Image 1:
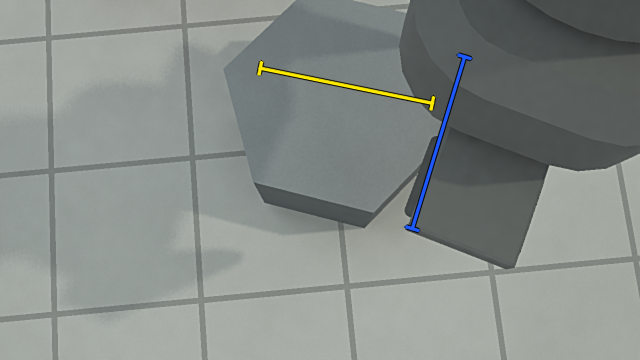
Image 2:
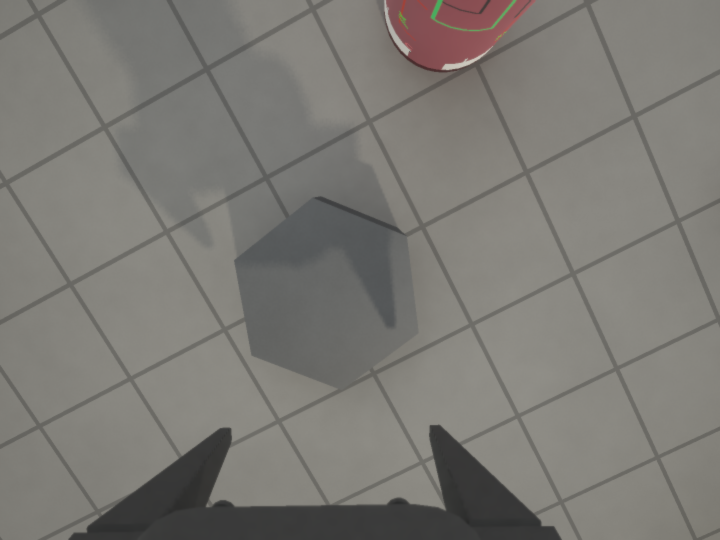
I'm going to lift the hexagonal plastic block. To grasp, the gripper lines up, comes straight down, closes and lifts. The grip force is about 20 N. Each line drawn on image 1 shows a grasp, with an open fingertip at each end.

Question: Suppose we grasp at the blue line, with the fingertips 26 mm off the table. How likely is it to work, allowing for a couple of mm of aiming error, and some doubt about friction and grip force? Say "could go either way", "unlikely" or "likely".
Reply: unlikely
